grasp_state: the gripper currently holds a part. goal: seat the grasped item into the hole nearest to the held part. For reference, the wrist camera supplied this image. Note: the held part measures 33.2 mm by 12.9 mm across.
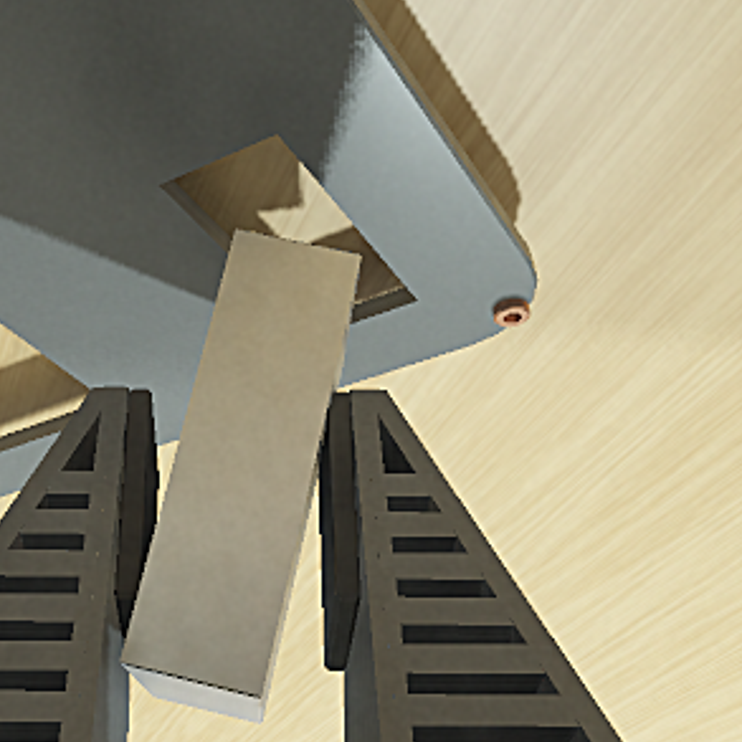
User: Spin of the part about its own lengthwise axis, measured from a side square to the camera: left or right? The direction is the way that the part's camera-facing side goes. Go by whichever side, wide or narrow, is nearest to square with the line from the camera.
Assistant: left

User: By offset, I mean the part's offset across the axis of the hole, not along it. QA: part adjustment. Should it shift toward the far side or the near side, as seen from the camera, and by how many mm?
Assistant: Far side, 1.0 mm

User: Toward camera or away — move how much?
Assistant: 1.0 mm away from the camera.

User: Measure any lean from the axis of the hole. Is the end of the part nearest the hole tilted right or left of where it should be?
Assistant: right

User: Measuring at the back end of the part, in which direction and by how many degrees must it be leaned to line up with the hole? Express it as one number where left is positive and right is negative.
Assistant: -15.5°

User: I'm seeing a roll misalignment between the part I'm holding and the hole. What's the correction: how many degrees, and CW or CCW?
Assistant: 31.6° CCW

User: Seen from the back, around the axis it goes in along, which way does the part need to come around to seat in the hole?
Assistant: Counterclockwise

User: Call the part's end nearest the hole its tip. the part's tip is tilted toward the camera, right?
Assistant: yes

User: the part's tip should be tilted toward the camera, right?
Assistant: no

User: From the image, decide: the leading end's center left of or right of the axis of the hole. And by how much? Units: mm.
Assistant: 0.6 mm left

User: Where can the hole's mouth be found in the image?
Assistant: (296, 246)

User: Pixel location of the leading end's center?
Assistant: (295, 304)

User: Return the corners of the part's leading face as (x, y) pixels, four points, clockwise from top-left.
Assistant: (235, 227), (362, 253), (342, 367), (241, 344)

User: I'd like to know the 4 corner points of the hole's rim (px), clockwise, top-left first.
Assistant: (158, 185), (277, 134), (418, 300), (312, 337)

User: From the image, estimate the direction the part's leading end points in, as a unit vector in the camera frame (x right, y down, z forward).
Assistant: [0.23, -0.91, 0.33]

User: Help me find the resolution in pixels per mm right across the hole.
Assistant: 8.6

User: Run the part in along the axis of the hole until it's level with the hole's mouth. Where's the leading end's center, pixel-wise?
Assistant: (291, 242)

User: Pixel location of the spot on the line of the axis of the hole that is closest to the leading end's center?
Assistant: (300, 309)

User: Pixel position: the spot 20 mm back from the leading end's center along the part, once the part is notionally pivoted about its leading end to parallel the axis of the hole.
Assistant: (303, 462)
